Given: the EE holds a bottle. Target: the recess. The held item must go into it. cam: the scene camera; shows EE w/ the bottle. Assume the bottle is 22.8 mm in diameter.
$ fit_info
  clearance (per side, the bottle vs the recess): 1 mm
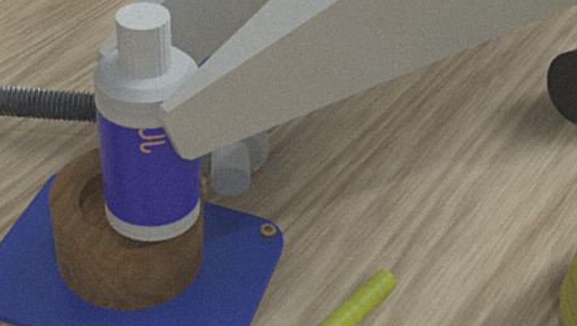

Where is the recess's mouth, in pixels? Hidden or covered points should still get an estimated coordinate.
[126, 192]
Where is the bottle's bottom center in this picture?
[153, 214]
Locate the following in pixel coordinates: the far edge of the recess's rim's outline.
[125, 161]
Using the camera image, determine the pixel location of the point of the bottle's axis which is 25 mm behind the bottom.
[149, 133]
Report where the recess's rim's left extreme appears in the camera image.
[78, 195]
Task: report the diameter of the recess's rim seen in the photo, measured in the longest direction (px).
96
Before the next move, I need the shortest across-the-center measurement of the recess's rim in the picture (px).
66
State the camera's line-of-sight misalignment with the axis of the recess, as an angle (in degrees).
46
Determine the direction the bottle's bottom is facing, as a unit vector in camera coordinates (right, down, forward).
[0.00, 0.78, 0.63]
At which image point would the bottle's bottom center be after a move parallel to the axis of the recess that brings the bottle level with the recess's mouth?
[153, 226]
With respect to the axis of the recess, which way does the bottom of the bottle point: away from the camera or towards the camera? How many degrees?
3° towards
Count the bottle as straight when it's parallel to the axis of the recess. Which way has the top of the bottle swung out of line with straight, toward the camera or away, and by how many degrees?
Away from the camera, 3°
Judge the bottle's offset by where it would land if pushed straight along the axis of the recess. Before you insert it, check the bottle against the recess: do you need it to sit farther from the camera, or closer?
Farther
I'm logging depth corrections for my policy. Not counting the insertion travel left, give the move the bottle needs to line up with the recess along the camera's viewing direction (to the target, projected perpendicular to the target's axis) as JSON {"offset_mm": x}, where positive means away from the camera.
{"offset_mm": 12.5}
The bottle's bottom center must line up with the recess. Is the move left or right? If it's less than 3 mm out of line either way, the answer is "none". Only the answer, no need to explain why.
Left
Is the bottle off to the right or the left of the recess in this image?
The right
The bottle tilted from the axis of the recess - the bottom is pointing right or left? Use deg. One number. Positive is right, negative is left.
0
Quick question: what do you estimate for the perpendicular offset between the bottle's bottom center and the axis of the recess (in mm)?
14.1
